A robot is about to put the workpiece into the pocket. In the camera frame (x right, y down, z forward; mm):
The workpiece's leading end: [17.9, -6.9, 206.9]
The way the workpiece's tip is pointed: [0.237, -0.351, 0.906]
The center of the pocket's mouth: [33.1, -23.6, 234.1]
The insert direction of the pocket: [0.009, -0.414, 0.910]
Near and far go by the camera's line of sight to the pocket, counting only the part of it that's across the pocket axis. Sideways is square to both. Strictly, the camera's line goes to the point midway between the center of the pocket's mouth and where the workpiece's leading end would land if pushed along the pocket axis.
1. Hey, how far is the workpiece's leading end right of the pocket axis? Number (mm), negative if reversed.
-15

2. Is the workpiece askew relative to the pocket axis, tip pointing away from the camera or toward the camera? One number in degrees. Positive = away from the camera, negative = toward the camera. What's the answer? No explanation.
7.0

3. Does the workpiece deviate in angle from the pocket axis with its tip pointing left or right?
Right
